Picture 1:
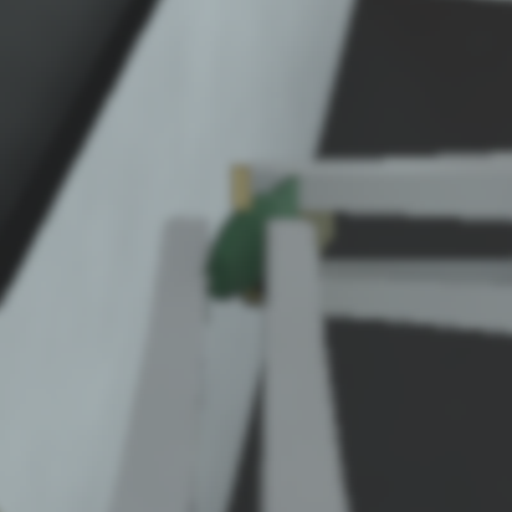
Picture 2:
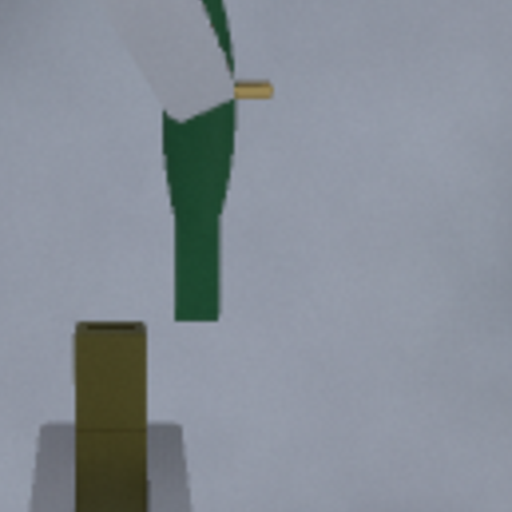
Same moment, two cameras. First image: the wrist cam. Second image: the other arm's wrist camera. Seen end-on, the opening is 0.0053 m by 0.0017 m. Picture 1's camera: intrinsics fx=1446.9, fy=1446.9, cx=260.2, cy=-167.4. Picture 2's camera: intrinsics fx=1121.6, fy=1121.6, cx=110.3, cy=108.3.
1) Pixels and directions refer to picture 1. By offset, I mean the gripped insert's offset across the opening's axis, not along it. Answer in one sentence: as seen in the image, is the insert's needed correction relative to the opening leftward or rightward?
Its needed correction is leftward.

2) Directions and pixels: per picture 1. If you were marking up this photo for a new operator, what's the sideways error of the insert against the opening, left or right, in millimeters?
Right, 4.2 mm

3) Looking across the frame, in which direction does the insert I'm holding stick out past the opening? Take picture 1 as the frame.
To the right.

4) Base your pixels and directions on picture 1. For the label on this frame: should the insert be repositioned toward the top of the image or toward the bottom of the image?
Bottom

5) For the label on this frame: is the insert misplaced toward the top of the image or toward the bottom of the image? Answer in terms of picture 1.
Top

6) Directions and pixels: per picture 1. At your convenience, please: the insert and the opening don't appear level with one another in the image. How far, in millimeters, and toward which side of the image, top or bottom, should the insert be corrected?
Toward the bottom, 9.1 mm
